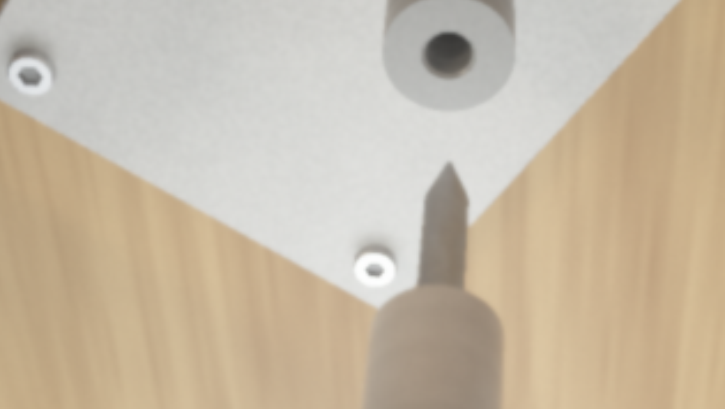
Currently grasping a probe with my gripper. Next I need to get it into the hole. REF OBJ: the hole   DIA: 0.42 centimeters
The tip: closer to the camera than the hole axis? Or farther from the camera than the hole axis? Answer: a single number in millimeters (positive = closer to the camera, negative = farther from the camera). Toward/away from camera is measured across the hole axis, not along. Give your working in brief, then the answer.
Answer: Tip at (449, 163), hole at (448, 55)
Gap along the axis ≈ 14.1 mm
Pushed straight in, it lands at (452, 69)
Its miss has a component of 14.4 px farther from the camera
Scale that way ≈ 9.96 px/mm
Offset = 14.4 / 9.96 = 1.4 mm
Answer: -1.4
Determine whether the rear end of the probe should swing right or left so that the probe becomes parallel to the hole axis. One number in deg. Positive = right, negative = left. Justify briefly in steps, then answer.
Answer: Tip at (449, 163)
20 mm back along its center line: (438, 315)
If it were straight, that would be at (444, 324)
The difference has a component of 6.0 px left
At about 13.78 px/mm, that's 6.0 / 13.78 = 0.4 mm
Its rear end leans asin(0.4 / 20) = 1° that way, so its tip points right
Answer: 1
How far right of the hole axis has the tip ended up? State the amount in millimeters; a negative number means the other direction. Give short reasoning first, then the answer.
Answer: Tip at (449, 163), hole at (448, 55)
Gap along the axis ≈ 14.1 mm
Pushed straight in, it lands at (452, 69)
Its miss has a component of 4.0 px right
Scale that way ≈ 11.49 px/mm
Offset = 4.0 / 11.49 = 0.3 mm
Answer: 0.3
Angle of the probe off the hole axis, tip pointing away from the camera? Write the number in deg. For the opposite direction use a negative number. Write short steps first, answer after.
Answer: If it were straight, the probe would be seen about 35° from end-on
It's seen about 33° from end-on
Its rear end leans 35 - 33 = 2° closer to the camera, so its tip points farther from the camera
Answer: 2
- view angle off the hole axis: 32°
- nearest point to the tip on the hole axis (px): (445, 149)
